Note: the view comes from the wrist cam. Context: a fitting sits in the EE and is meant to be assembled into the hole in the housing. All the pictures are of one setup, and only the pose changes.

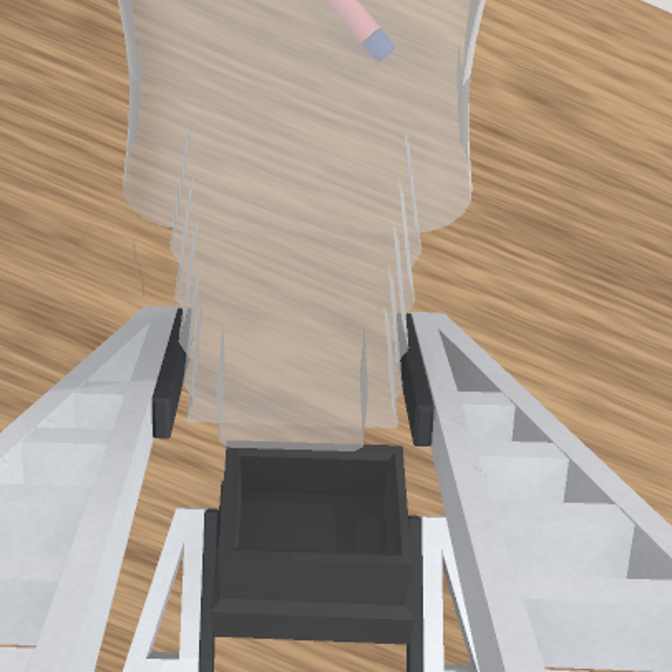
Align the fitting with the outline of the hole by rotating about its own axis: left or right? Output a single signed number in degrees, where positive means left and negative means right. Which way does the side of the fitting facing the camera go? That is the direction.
0
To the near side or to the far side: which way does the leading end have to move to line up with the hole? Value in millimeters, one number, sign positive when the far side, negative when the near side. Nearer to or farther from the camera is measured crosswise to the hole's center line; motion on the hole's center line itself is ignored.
-7
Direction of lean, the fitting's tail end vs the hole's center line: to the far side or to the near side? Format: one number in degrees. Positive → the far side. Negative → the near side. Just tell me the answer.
0
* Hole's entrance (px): x=314, y=499
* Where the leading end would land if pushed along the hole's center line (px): x=290, y=458

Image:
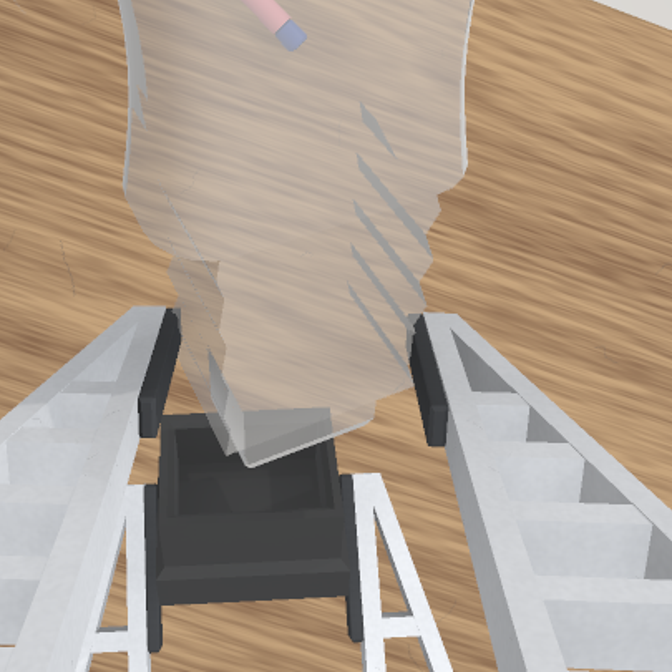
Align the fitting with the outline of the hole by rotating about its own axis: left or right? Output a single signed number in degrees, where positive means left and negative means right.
21
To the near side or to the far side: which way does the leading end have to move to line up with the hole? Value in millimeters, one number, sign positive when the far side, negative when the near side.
0
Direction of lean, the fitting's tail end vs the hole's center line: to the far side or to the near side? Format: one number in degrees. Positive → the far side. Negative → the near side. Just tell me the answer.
0
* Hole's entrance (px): x=248, y=463
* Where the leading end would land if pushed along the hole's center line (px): x=290, y=461

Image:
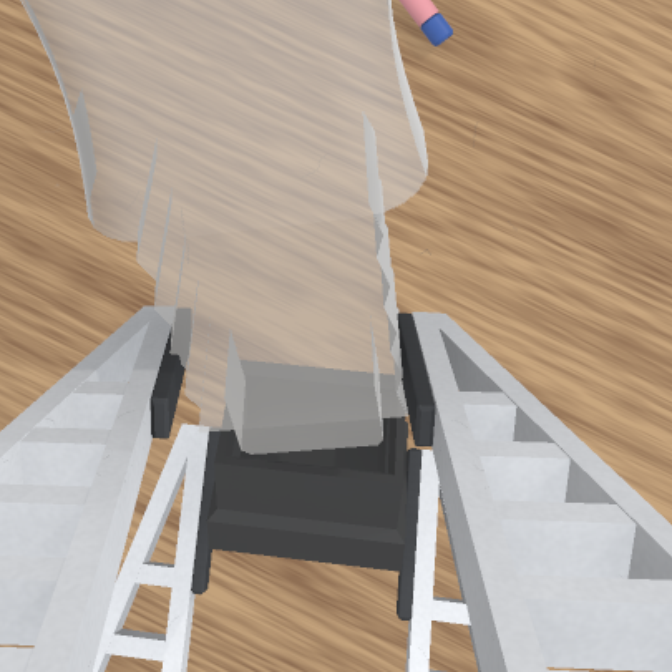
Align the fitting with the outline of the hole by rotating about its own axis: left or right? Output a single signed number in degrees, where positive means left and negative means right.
5
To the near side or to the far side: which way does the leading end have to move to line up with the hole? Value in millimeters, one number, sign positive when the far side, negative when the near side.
3
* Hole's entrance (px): x=313, y=417
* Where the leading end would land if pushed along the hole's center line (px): x=312, y=435

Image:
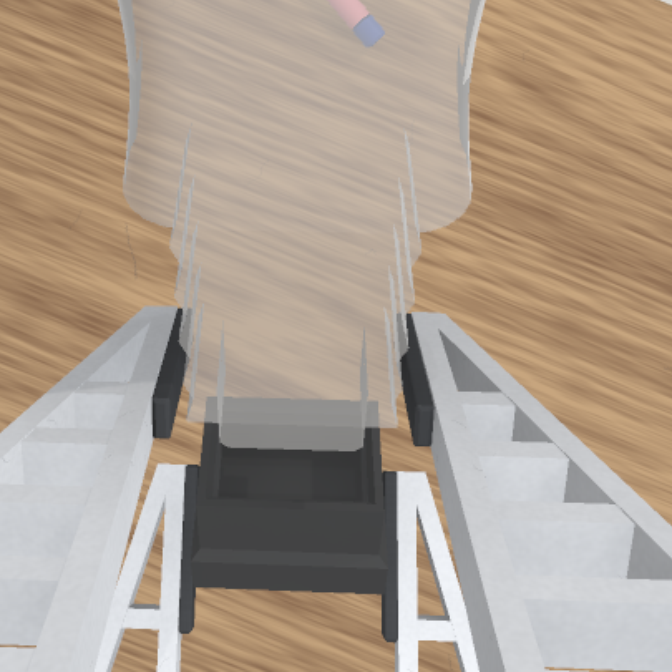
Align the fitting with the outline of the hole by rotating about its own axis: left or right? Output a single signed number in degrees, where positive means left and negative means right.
0
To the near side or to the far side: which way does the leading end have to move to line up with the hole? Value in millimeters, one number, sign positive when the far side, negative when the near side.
0
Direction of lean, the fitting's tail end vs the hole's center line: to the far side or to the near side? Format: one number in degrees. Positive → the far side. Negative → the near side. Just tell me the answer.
0
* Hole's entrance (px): x=290, y=451
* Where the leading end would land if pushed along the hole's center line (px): x=290, y=451

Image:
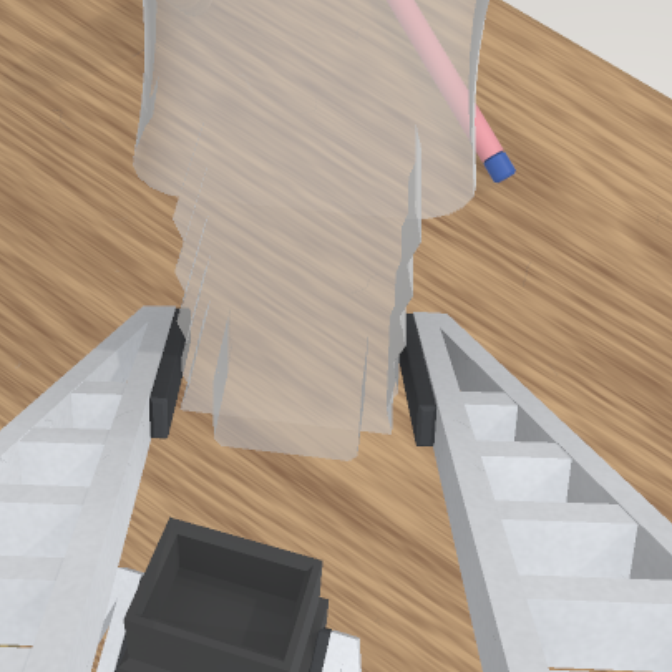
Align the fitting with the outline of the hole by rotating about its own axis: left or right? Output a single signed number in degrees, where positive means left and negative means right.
10
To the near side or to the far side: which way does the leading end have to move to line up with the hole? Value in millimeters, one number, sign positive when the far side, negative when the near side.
-6
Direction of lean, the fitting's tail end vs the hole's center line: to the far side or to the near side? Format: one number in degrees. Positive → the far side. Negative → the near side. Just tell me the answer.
1
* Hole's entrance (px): x=225, y=589
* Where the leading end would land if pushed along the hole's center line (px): x=283, y=558

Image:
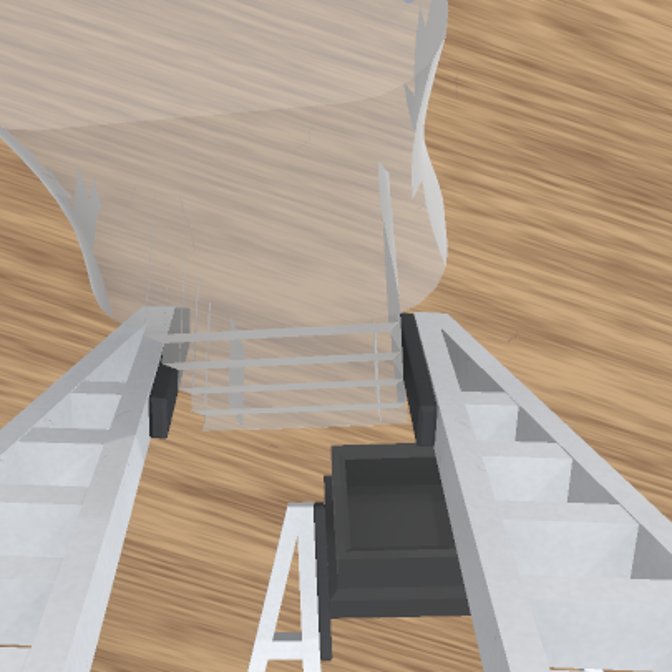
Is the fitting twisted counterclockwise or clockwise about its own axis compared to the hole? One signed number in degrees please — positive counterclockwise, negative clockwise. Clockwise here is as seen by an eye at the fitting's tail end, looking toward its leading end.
-2
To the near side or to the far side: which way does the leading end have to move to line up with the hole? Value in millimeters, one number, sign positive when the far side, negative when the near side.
-4
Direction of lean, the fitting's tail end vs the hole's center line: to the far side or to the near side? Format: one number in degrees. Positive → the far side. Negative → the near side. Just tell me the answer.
-11
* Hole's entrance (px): x=418, y=497
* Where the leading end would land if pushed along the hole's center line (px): x=315, y=467

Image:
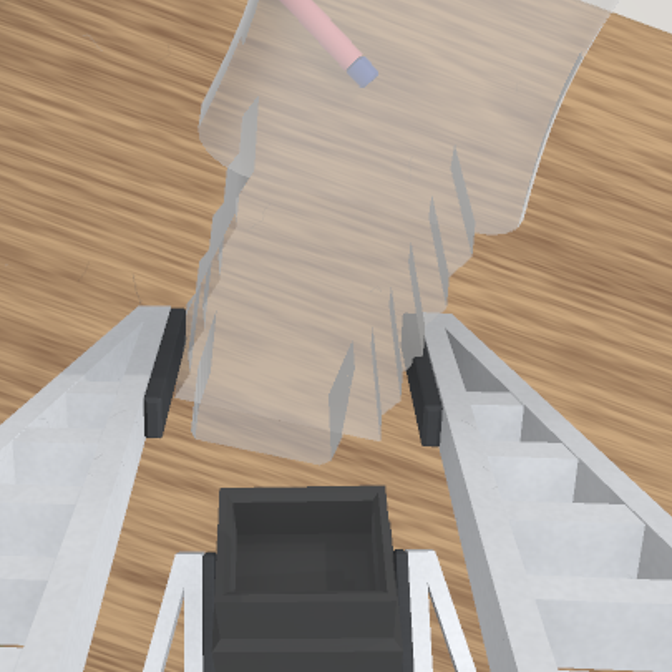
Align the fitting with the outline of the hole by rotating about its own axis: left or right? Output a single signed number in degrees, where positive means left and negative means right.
-2
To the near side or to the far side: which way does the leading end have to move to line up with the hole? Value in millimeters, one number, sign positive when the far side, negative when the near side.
-5
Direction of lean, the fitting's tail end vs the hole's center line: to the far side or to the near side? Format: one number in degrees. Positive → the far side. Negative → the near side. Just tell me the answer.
6
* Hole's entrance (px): x=303, y=541
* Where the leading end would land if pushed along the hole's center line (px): x=267, y=516

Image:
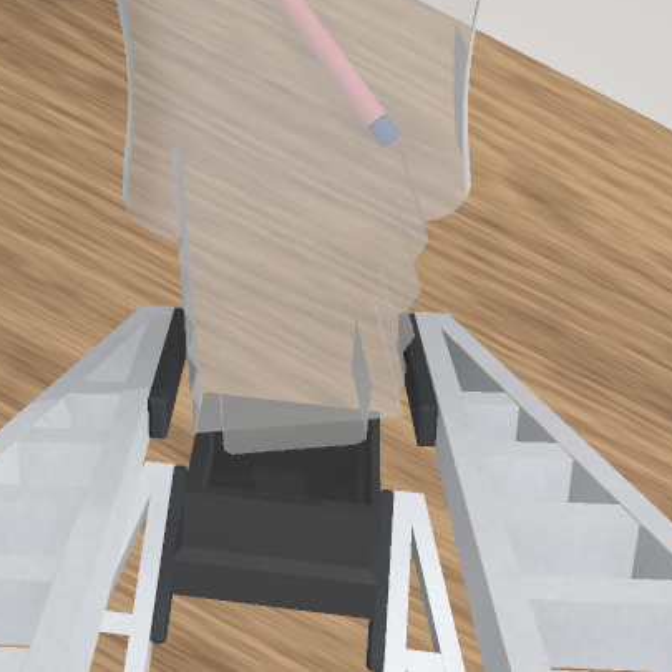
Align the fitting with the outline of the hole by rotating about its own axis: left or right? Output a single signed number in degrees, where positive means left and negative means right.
11
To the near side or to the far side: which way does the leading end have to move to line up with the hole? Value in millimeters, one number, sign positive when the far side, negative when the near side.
-3
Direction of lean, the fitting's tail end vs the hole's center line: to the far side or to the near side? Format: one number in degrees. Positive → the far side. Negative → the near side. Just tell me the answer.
-9
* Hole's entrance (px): x=286, y=449
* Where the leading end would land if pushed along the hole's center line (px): x=287, y=435
